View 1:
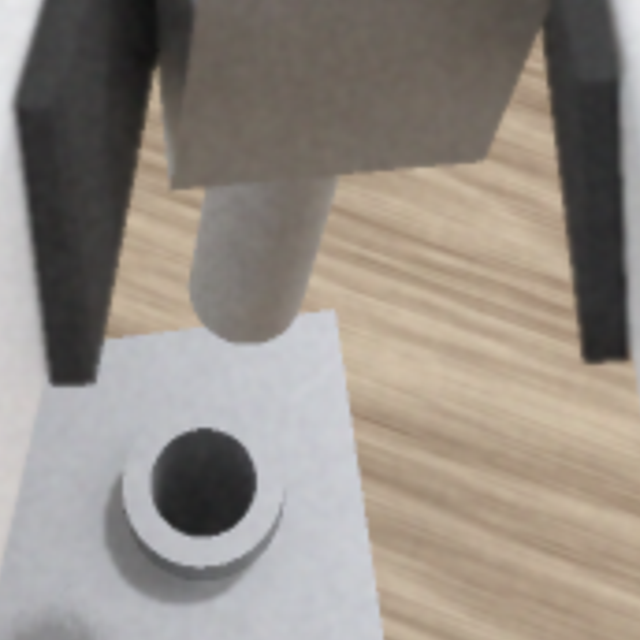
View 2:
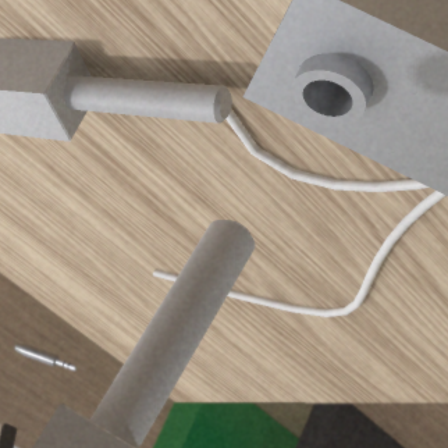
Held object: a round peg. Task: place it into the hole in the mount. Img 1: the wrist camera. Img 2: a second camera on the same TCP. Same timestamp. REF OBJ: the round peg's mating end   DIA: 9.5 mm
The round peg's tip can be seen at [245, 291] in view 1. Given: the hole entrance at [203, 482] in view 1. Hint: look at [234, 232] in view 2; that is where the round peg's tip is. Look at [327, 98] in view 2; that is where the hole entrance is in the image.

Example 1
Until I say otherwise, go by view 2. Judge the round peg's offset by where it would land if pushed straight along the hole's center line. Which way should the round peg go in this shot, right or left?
It should go right.

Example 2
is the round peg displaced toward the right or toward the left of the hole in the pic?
toward the left

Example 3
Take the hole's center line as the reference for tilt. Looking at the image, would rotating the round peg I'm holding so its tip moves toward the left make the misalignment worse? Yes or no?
No

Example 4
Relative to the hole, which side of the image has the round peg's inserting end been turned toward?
Right

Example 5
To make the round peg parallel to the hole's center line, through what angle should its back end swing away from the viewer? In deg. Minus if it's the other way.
4

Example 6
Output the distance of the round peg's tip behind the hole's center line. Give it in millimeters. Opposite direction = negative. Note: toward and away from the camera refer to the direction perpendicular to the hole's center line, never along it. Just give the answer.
4

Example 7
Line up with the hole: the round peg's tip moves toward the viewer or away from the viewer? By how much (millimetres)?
4 mm toward
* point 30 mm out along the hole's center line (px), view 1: [195, 360]
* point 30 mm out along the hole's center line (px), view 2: [269, 223]
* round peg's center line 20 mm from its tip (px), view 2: [185, 315]
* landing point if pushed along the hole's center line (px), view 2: [297, 100]
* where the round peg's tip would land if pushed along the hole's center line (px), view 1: [248, 429]
